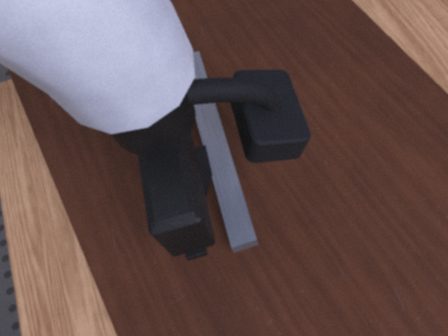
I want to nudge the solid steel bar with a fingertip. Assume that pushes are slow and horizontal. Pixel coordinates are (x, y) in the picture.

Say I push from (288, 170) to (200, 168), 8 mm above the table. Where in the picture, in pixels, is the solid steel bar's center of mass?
(214, 140)

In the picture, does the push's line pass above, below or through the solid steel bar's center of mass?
Below it

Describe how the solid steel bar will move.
It slides, and turns clockwise by about 20° (seen from above).
